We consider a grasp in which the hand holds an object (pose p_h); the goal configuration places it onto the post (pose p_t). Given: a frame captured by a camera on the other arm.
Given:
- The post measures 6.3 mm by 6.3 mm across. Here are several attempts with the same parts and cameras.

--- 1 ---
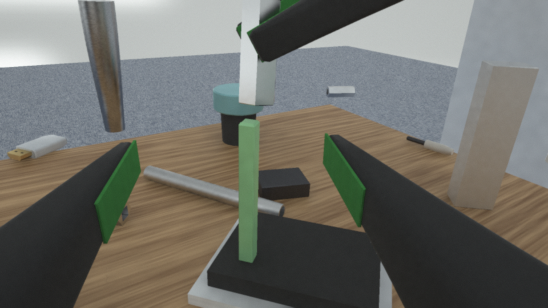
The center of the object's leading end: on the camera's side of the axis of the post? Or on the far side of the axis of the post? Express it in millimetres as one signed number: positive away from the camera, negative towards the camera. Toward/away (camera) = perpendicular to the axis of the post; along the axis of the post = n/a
0
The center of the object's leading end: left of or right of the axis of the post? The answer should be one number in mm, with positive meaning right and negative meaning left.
3
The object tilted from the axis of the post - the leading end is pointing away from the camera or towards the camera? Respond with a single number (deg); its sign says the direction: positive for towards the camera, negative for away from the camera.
7
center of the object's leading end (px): (256, 102)
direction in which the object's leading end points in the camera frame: [-0.06, 0.96, 0.29]

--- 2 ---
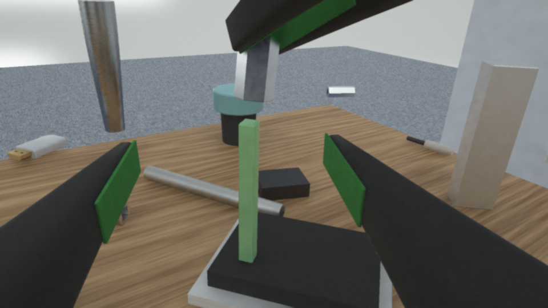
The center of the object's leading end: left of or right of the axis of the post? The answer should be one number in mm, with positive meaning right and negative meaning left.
2
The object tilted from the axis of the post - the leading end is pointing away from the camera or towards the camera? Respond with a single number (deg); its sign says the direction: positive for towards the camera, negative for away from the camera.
6
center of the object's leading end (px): (253, 98)
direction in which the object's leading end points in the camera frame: [-0.11, 0.95, 0.30]

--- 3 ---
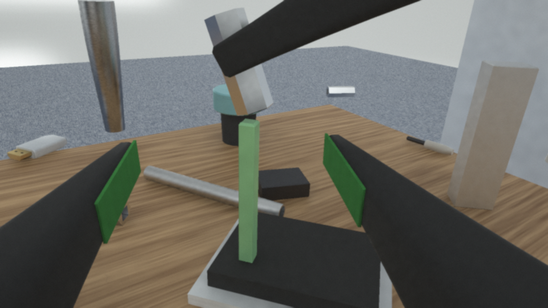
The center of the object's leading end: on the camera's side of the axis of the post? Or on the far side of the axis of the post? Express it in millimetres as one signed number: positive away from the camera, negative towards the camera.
1
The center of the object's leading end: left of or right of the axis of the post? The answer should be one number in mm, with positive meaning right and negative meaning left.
2
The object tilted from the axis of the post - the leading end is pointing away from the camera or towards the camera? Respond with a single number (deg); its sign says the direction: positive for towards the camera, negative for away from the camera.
8
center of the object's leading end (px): (255, 109)
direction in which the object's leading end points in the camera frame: [0.29, 0.91, 0.29]
